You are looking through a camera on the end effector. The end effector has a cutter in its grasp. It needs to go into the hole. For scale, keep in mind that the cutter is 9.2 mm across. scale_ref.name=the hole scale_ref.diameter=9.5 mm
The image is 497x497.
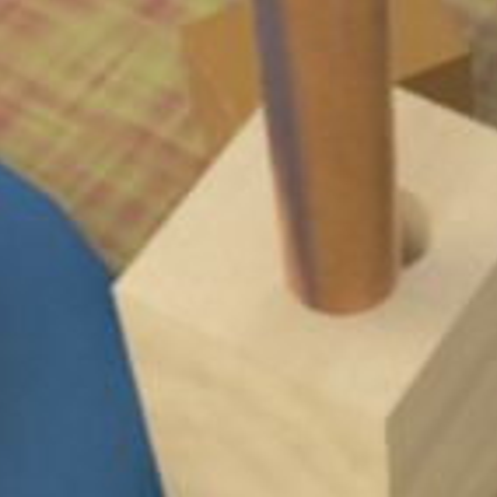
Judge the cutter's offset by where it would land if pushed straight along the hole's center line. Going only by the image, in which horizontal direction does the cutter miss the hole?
Leftward

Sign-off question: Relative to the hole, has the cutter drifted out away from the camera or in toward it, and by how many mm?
In toward the camera, 8 mm

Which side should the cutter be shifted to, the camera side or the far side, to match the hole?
The far side, 8 mm.
